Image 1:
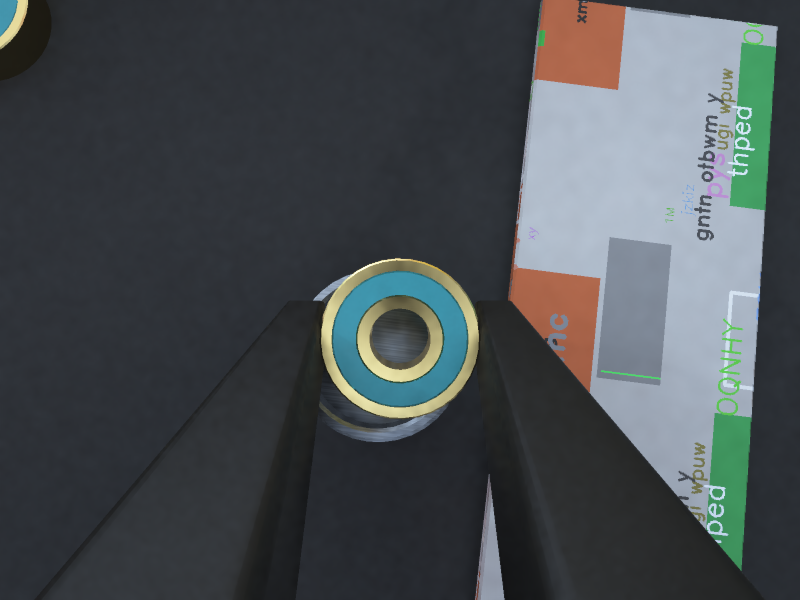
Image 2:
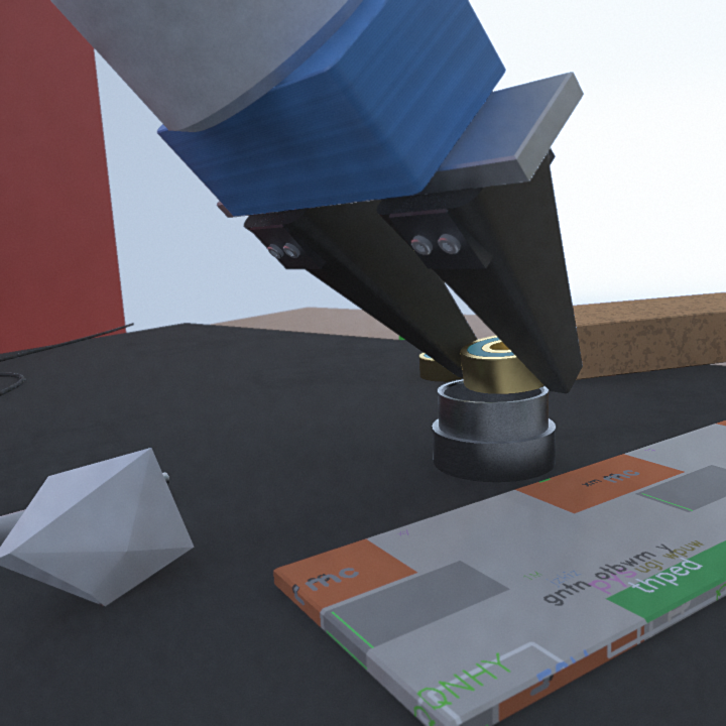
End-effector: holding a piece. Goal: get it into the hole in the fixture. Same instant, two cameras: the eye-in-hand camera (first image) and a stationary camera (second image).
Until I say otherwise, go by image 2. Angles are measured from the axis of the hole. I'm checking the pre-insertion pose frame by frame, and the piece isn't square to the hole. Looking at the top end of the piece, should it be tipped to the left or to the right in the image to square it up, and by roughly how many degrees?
To the right, about 5°

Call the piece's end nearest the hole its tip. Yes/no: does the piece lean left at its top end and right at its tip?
yes

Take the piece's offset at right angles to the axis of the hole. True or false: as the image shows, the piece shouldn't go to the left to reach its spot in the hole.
False

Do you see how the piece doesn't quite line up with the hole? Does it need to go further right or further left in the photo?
It needs to go further left.

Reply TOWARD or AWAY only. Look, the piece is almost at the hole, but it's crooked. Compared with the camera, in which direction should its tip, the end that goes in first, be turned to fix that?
TOWARD
